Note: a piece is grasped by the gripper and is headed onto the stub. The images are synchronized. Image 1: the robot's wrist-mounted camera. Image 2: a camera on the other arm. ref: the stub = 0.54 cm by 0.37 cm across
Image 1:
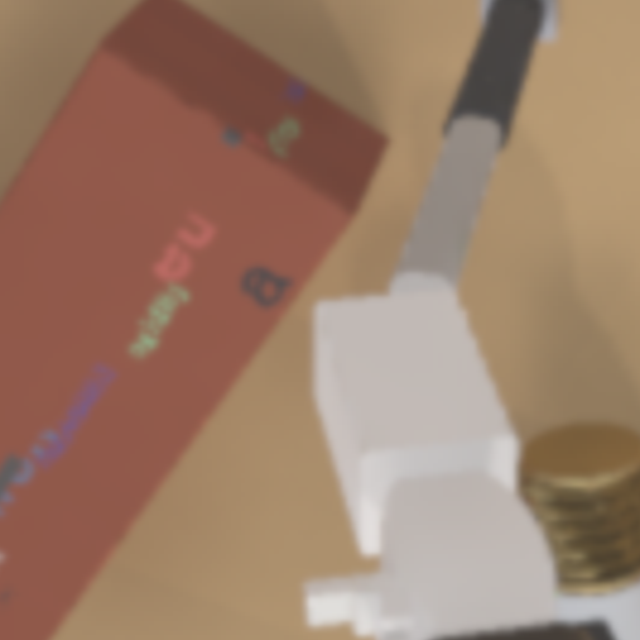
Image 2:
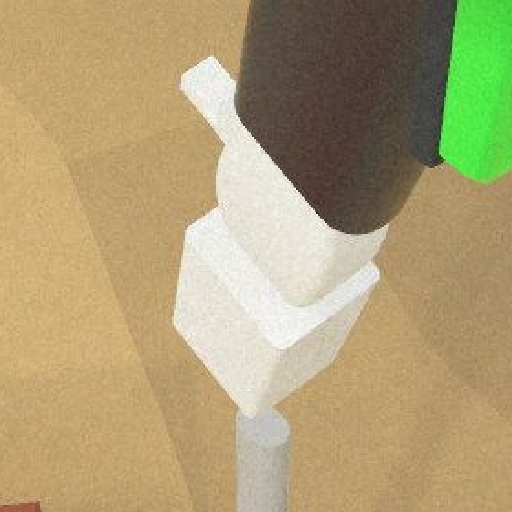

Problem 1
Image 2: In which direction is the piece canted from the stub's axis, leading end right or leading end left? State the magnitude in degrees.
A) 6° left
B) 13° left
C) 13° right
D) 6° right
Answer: A
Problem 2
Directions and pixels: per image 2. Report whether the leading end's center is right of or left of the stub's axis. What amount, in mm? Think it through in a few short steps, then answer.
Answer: Leading end at (253, 339), stub at (262, 423)
Gap along the axis ≈ 10.3 mm
Pushed straight on, it lands at (253, 412)
Its miss has a component of 9.4 px left
Scale that way ≈ 11.28 px/mm
Offset = 9.4 / 11.28 = 0.8 mm
=> Left, 0.8 mm
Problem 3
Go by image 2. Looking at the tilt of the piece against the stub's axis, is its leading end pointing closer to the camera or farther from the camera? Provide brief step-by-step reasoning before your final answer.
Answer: If it were straight, the piece would be seen about 39° from end-on
It's seen about 19° from end-on
Its tail end leans 39 - 19 = 20° closer to the camera, so its leading end points farther from the camera
=> Farther
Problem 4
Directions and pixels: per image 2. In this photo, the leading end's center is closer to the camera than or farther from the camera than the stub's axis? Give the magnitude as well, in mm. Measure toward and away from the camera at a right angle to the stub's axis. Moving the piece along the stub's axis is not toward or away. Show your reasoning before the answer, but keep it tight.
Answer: Image 2: leading end at (253, 339), stub at (262, 423)
Image 1: leading end at (383, 343), stub at (420, 294)
Let g be the gap along the axis, d the offset away from image 2's camera, and s the offset to the right in image 2
s ≈ -0.8 mm
In image 2 it looks 7.0 mm out along the axis: 0.58 g + 0.82 d = 7.0
In image 1 it looks 4.6 mm out along the axis: 0.42 g - 0.37 d - 0.83 s = 4.6
Solving: g = 10.4 mm, d = 1.2 mm
=> Farther, 1.2 mm
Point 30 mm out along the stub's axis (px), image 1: (361, 465)
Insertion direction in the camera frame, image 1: [0.12, -0.30, 0.94]
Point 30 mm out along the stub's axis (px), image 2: (266, 179)
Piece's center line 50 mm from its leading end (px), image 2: (360, 28)
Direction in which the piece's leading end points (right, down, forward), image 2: [-0.10, 0.26, 0.96]
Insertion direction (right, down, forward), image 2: [0.00, 0.59, 0.81]
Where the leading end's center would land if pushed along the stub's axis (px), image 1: (403, 290)
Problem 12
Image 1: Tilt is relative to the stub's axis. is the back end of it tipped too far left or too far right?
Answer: right
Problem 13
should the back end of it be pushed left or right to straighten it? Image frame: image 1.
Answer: left
